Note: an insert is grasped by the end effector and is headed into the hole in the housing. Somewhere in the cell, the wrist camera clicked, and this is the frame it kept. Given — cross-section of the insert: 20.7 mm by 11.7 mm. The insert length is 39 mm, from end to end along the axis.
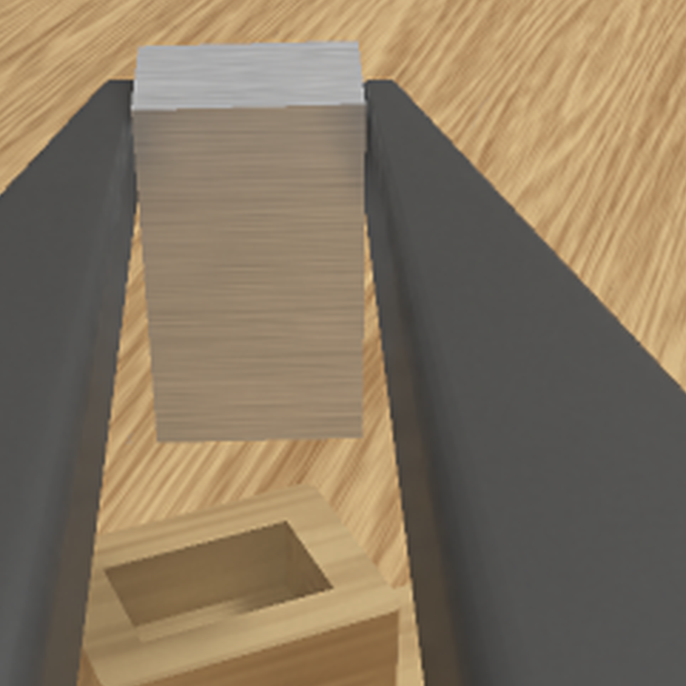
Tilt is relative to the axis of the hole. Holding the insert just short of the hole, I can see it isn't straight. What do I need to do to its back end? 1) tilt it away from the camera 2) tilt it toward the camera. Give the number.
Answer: 1

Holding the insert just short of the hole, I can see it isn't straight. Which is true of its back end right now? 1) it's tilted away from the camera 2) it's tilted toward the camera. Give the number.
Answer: 2

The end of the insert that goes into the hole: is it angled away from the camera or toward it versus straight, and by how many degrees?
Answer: Away from the camera, 7°

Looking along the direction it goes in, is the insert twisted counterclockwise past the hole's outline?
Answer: No.

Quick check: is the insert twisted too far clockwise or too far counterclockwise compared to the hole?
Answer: clockwise

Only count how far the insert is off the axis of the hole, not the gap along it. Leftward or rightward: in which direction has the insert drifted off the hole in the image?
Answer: Rightward

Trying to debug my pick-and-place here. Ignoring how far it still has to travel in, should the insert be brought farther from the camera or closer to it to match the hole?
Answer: Closer

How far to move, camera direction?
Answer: 5 mm toward the camera.

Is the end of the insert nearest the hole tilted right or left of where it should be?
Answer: right

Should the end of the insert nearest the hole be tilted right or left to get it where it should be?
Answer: left
